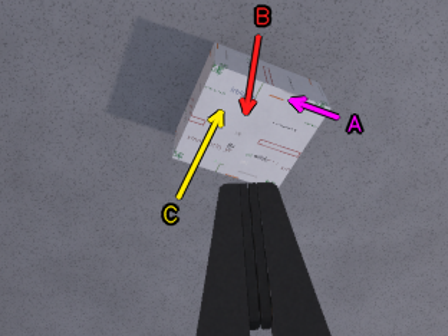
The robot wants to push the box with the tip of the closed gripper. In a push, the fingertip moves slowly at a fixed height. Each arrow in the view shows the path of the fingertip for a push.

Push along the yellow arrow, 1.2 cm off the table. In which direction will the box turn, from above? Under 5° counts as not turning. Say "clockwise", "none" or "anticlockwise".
clockwise
